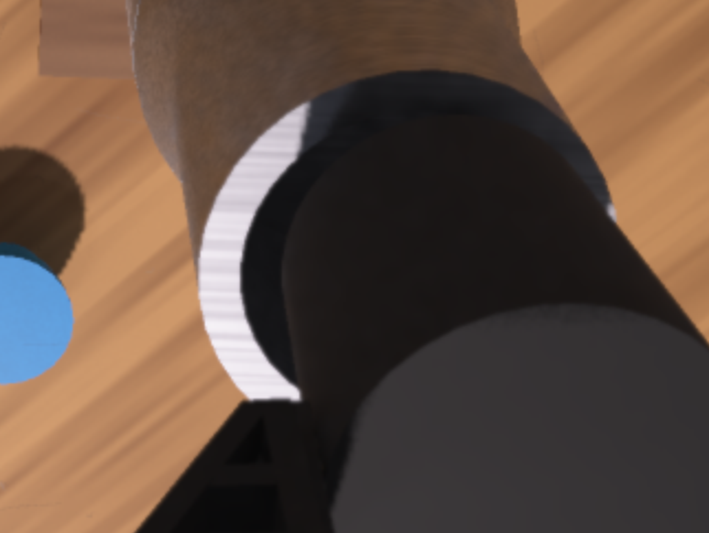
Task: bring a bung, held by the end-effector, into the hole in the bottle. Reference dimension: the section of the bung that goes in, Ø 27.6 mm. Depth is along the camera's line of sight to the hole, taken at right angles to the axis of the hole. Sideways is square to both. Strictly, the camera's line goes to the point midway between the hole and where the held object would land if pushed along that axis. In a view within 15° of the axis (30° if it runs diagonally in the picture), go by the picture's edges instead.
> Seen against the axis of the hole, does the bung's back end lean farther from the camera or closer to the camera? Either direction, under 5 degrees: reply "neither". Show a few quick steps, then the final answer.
If it were straight, the bung would be seen about 26° from end-on
It's seen about 26° from end-on
Its back end leans 26 - 26 = 0°
=> neither
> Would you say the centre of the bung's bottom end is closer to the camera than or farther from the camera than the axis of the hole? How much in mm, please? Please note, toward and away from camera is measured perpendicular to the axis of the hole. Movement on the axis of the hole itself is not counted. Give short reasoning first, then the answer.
Leading end at (440, 265), hole at (407, 271)
Gap along the axis ≈ 3.3 mm
Pushed straight in, it lands at (433, 249)
Its miss has a component of 10.1 px closer to the camera
Scale that way ≈ 10.79 px/mm
Offset = 10.1 / 10.79 = 0.9 mm
=> 0.9 mm closer
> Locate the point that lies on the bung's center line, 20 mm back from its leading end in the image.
(487, 376)
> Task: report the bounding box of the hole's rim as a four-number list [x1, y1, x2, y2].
[240, 111, 576, 418]
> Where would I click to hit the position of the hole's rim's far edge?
(462, 406)
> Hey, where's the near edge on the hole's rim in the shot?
(348, 125)
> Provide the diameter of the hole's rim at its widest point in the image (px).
341
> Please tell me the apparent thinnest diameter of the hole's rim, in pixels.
301
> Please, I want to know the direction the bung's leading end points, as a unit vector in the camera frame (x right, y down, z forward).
[0.00, -0.48, 0.88]
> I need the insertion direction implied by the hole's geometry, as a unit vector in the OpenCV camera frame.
[0.01, -0.47, 0.88]
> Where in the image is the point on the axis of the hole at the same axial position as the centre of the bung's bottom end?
(413, 287)
